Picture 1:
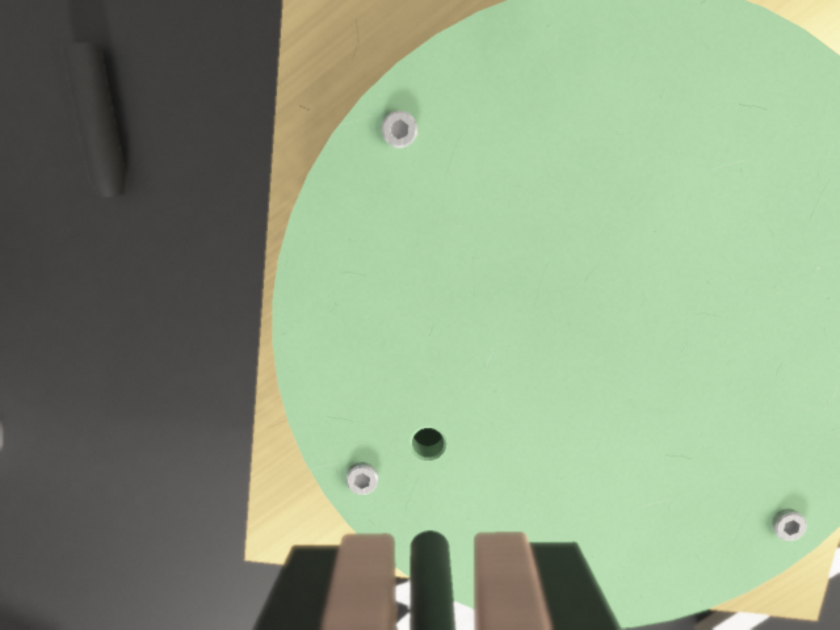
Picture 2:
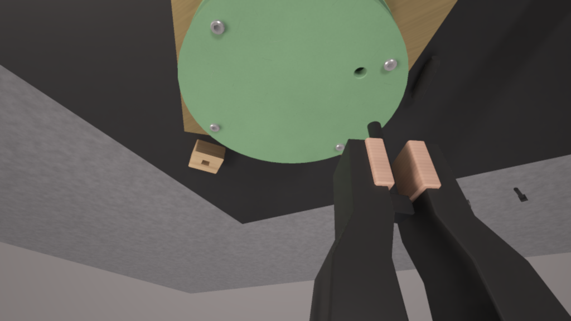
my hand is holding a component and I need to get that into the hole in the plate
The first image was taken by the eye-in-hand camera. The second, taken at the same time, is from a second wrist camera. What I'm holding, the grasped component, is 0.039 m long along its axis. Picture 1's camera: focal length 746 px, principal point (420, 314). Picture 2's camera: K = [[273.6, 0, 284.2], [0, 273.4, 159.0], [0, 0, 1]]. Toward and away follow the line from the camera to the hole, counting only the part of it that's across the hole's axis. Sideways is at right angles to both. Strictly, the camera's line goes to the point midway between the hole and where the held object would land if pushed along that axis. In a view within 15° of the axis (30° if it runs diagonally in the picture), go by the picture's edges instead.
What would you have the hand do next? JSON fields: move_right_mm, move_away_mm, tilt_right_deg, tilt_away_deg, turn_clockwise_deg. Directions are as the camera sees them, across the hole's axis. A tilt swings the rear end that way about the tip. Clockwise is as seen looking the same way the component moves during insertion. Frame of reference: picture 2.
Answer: {"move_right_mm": 0.0, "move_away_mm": -0.1, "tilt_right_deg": 1, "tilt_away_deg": 0, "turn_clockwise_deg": 0}
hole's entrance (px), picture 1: (428, 443)
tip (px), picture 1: (429, 548)
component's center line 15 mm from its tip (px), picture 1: (432, 620)
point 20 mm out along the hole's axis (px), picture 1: (428, 498)
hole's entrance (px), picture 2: (360, 73)
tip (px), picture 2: (373, 125)
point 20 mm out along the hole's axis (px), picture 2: (367, 101)
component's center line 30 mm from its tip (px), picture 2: (389, 192)
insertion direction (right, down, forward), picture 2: [0.01, -0.80, 0.60]
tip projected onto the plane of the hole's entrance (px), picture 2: (360, 73)
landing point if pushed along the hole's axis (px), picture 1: (428, 443)

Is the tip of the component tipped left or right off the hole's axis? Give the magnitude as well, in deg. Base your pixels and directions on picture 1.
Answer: left, 1°
